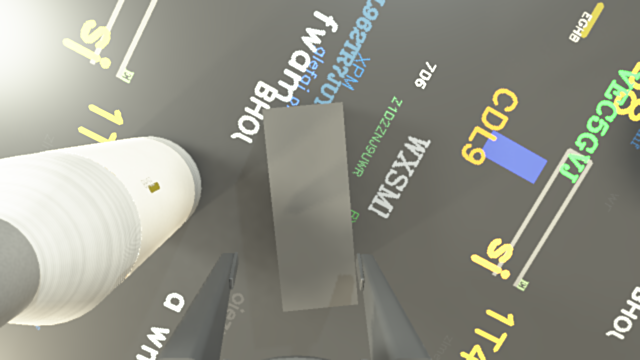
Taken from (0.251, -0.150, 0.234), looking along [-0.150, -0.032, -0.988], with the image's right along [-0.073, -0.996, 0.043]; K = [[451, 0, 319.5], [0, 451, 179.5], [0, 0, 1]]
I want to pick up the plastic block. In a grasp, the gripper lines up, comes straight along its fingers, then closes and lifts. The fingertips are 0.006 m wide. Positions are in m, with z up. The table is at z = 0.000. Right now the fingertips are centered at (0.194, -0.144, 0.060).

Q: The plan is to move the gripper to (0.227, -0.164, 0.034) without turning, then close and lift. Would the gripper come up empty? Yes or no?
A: Yes
